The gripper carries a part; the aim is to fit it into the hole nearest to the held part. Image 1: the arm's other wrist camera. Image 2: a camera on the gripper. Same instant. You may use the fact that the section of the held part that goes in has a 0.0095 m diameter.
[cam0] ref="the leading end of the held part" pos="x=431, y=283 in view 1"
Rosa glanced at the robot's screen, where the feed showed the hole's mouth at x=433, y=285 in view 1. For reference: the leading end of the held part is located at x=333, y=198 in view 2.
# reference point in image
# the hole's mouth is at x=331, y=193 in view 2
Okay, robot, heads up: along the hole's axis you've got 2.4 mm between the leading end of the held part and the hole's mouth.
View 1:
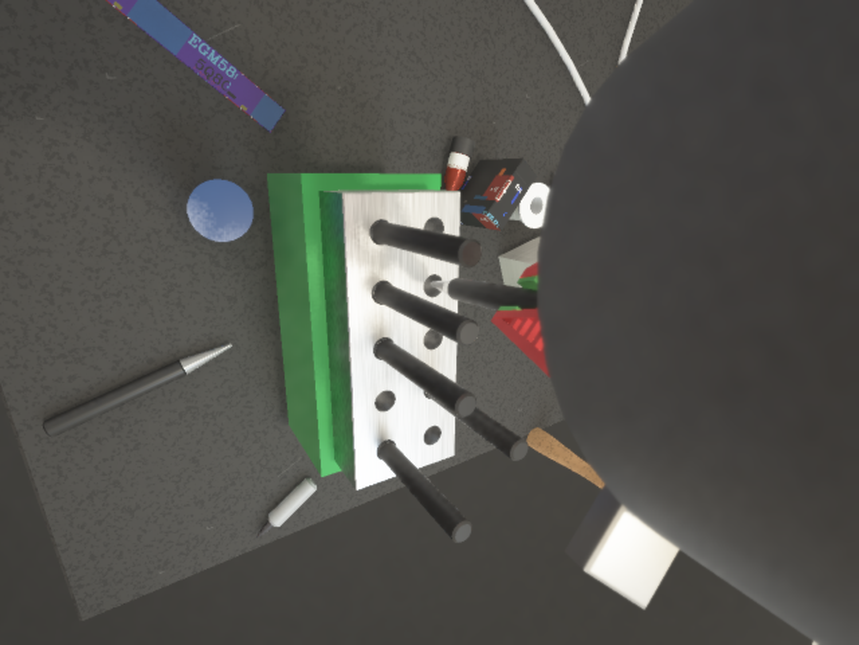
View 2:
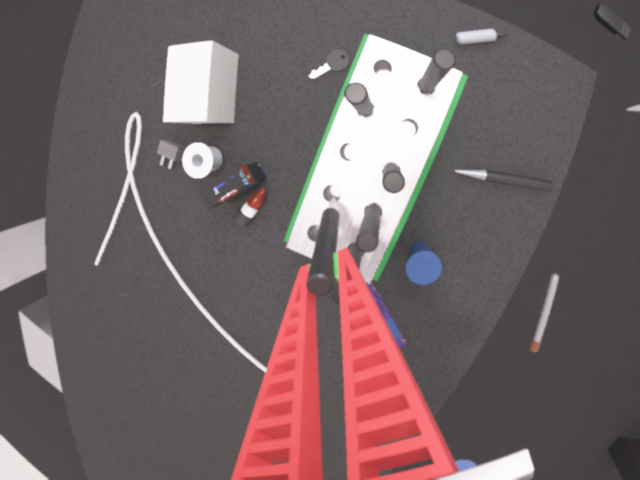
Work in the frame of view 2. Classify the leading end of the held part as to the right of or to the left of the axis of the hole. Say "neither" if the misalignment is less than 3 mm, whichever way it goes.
neither
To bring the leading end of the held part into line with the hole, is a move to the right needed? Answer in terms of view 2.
No
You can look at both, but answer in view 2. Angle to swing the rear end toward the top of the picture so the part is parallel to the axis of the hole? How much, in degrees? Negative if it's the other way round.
10.0
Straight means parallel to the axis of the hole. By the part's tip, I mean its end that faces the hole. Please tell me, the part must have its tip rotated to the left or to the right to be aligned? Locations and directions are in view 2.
To the right.
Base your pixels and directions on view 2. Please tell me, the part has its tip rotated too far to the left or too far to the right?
Too far to the left.
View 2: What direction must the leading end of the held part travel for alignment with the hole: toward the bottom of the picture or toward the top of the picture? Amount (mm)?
2.7 mm up
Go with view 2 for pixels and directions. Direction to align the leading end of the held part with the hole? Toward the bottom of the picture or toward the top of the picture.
Up
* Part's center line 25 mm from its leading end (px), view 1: x=452, y=287
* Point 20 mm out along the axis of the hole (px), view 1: x=455, y=293
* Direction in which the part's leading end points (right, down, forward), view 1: [-0.38, -0.14, 0.91]
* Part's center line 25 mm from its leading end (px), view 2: x=331, y=212
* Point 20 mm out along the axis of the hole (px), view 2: x=326, y=198
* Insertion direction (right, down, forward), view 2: [0.19, -0.27, 0.94]
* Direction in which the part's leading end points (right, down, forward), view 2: [0.09, -0.44, 0.89]
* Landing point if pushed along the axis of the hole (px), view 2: x=334, y=197
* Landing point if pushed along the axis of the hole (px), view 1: x=429, y=282
